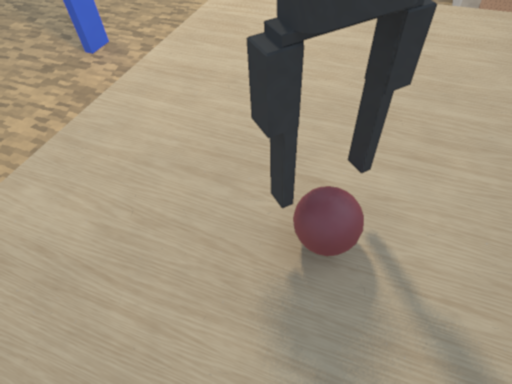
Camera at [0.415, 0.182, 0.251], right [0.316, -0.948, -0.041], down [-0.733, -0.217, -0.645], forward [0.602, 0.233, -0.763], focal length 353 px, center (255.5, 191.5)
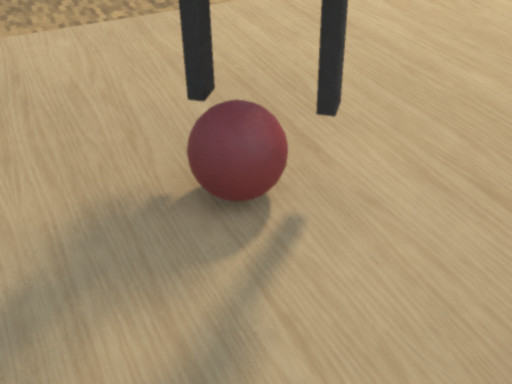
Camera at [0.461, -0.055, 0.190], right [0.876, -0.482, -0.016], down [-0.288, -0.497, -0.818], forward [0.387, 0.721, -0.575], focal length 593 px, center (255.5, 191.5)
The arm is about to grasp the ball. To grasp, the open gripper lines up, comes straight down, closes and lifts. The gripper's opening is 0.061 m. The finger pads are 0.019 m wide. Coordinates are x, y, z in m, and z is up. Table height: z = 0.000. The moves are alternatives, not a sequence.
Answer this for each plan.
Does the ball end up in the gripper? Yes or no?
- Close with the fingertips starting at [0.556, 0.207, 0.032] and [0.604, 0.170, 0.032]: Yes
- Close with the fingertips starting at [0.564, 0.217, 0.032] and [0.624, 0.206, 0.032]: No
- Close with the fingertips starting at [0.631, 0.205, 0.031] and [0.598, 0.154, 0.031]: No
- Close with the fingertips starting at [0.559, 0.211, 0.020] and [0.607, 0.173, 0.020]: Yes
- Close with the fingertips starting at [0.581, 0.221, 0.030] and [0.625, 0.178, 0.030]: No
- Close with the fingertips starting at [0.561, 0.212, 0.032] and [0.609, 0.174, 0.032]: Yes
